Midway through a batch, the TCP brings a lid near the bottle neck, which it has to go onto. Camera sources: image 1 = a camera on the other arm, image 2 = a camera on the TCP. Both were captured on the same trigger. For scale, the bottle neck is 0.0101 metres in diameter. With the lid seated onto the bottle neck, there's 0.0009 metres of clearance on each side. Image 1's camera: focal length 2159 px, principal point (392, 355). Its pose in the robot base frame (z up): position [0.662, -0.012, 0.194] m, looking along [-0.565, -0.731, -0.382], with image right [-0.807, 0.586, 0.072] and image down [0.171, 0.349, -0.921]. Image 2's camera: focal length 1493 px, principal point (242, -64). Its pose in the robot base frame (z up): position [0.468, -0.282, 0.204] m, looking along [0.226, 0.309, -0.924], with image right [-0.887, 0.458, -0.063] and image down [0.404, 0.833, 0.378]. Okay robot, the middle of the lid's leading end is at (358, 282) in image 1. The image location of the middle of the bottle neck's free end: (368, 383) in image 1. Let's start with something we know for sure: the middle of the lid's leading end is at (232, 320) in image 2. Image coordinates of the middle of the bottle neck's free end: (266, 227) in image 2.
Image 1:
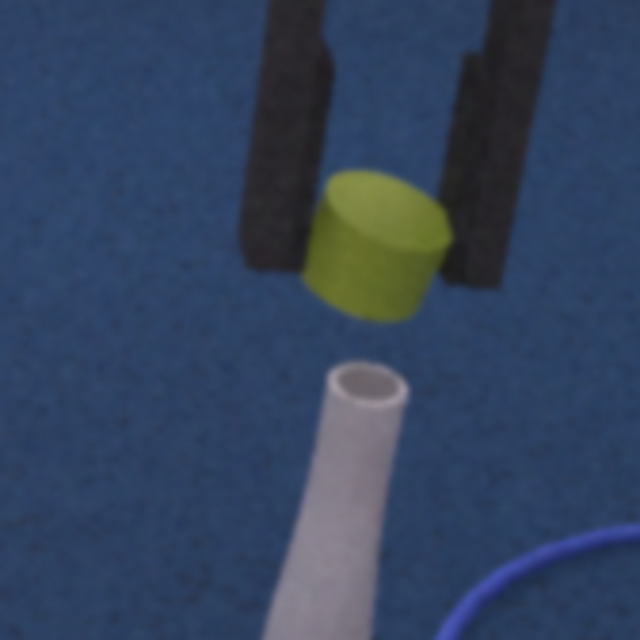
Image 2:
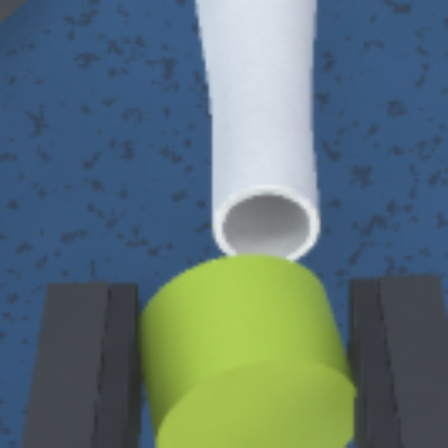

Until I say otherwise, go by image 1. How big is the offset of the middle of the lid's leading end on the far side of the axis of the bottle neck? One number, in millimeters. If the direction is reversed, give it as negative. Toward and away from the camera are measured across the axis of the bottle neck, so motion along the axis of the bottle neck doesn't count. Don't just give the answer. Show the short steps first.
Image 1: leading end at (358, 282), bottle neck at (368, 383)
Image 2: leading end at (232, 320), bottle neck at (266, 227)
Let g be the gap along the axis, d the offset away from image 1's camera, and s the offset to the right in image 1
s ≈ -3.7 mm
In image 1 it looks 12.2 mm out along the axis: 0.86 g + 0.52 d = 12.2
In image 2 it looks 7.6 mm out along the axis: 0.67 g - 0.72 d + 0.19 s = 7.6
Solving: g = 13.5 mm, d = 1.1 mm
=> 1.1
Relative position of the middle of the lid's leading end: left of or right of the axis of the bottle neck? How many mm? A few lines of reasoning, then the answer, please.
Leading end at (358, 282), bottle neck at (368, 383)
Gap along the axis ≈ 13.6 mm
Pushed straight on, it lands at (340, 373)
Its miss has a component of 28.7 px left
Scale that way ≈ 7.8 px/mm
Offset = 28.7 / 7.8 = 3.7 mm
=> left, 3.7 mm
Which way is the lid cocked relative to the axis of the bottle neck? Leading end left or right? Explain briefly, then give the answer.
Leading end at (358, 282)
10 mm back along its center line: (386, 217)
If it were straight, that would be at (371, 212)
The difference has a component of 15.9 px right
At about 8.14 px/mm, that's 15.9 / 8.14 = 2.0 mm
Its back end leans asin(2.0 / 10) = 12° that way, so its leading end points left
=> left
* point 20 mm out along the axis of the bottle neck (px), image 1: (395, 247)
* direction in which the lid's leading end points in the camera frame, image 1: [-0.36, 0.78, 0.52]
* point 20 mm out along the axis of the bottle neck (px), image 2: (274, 393)
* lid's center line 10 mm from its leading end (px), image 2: (256, 417)
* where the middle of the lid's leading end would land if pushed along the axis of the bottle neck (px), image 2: (230, 213)
